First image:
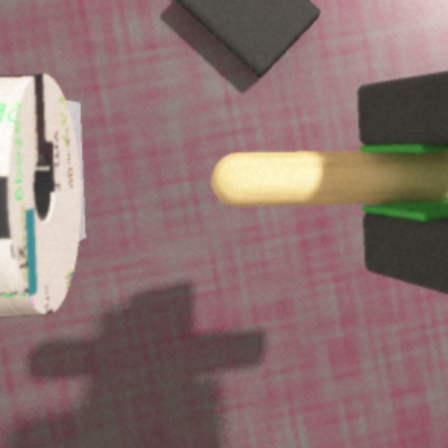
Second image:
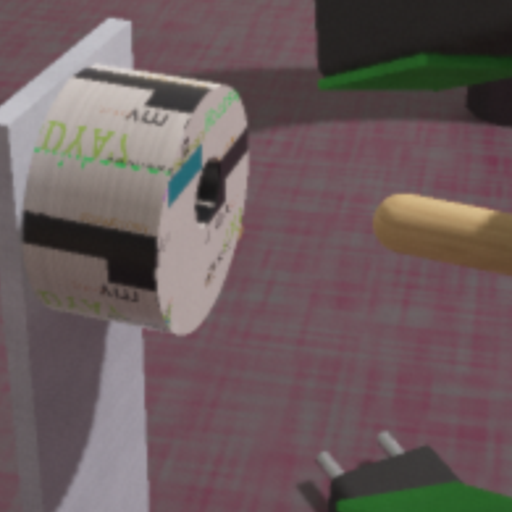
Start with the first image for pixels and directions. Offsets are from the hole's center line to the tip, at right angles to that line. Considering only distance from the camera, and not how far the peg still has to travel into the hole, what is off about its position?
It is too close to the camera

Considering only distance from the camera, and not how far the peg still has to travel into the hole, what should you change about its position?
Move it farther from the camera

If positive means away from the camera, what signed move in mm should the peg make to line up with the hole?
+0.9 mm

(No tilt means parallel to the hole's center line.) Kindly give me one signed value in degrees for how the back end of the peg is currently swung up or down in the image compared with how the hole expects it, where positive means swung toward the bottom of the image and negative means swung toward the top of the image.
+1.8°

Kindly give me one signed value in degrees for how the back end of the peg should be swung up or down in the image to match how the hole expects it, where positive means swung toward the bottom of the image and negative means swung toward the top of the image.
-1.8°

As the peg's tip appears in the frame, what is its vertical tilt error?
Tip tilted up
